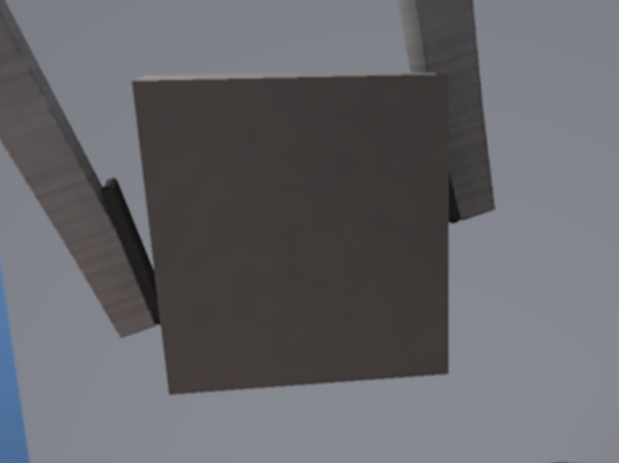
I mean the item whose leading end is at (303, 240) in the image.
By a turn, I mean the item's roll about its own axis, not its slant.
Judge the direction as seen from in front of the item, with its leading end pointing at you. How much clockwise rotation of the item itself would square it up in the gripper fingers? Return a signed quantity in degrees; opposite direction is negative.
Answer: -16
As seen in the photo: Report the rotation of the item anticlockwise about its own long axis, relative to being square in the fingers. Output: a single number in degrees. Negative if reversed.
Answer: -16
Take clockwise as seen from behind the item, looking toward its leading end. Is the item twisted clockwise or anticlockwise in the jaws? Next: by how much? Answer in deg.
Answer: 16° anticlockwise
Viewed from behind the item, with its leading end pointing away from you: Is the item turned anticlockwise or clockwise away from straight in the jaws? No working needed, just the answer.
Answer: Anticlockwise
